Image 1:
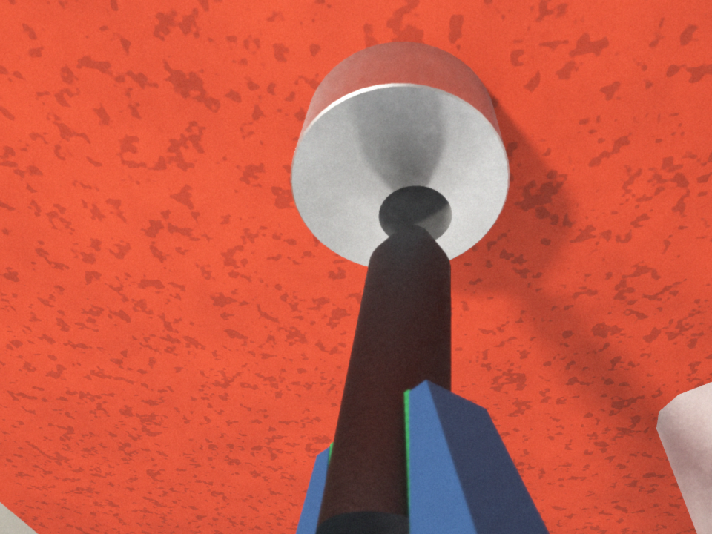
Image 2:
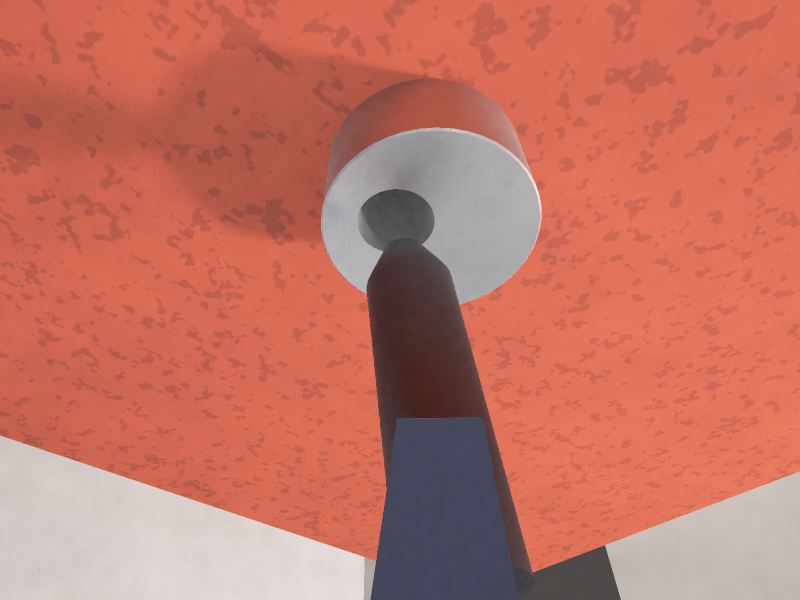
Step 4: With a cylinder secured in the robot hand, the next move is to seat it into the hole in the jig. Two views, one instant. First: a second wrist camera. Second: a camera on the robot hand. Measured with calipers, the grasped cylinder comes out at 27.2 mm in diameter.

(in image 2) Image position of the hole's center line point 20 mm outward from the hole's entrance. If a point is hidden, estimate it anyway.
(397, 257)
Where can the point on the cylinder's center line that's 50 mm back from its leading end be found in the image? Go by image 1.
(402, 342)
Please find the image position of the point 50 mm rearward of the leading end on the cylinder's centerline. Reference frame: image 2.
(425, 369)
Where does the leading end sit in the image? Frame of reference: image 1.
(412, 241)
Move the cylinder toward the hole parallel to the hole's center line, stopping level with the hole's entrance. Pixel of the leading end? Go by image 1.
(411, 212)
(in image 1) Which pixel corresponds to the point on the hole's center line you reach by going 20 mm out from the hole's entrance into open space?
(415, 249)
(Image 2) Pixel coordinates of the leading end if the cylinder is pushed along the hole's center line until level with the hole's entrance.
(402, 223)
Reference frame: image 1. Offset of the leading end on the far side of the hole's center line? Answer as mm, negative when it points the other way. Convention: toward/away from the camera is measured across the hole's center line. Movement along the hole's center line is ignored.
-2.0
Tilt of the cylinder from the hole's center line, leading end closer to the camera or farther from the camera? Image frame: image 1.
Farther
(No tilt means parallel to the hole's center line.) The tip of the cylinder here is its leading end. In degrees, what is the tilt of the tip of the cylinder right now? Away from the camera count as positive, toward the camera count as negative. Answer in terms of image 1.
+3.7°
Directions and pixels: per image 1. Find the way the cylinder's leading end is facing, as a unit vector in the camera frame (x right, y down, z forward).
[0.14, -0.61, 0.78]
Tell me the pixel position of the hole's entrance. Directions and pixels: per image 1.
(415, 216)
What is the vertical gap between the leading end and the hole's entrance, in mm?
17.6 mm
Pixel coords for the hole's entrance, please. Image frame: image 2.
(395, 222)
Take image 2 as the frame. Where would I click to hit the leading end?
(403, 254)
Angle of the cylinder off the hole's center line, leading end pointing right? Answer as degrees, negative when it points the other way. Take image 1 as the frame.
3.5
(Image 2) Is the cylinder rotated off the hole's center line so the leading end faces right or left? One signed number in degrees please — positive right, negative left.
-5.1
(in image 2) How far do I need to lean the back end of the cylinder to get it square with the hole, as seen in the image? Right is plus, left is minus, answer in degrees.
-5.1°
